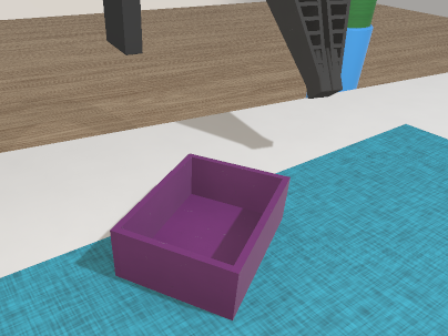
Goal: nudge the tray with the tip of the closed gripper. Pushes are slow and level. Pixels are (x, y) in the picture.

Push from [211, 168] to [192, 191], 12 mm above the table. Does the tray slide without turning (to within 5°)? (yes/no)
no
